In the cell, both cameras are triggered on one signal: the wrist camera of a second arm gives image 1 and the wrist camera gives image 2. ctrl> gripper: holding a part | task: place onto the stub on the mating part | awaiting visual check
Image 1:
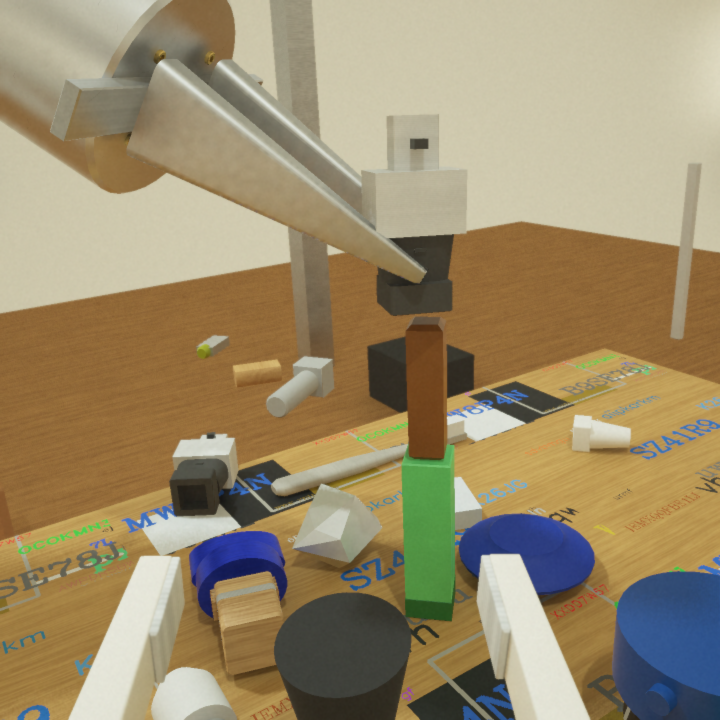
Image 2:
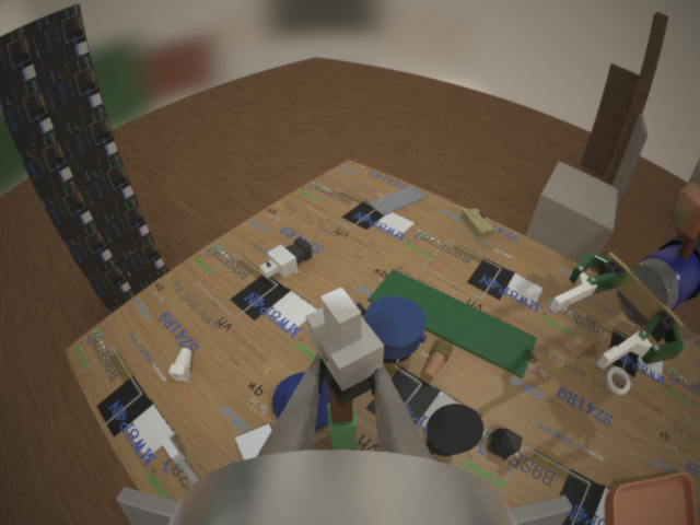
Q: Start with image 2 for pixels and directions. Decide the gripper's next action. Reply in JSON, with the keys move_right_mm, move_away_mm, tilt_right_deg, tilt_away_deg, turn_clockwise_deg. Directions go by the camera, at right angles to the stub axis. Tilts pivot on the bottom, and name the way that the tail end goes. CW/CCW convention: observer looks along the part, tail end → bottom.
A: {"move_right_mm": -4.9, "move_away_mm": 3.6, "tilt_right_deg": 2, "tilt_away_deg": -1, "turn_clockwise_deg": 24}
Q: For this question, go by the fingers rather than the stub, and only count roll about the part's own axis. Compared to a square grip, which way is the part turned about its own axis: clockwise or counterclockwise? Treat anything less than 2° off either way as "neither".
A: Counterclockwise
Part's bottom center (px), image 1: (413, 306)
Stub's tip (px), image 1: (426, 320)
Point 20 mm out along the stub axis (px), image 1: (425, 267)
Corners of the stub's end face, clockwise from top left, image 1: (414, 316), (440, 316), (437, 324), (411, 324)
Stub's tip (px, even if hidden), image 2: (339, 380)
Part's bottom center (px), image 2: (348, 380)
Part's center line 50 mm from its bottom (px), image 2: (342, 328)
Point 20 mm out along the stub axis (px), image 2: (338, 363)
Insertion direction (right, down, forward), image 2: [0.00, 0.71, 0.70]
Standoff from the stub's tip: 6.7 mm
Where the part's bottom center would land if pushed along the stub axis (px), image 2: (348, 385)
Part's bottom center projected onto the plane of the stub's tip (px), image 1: (414, 324)
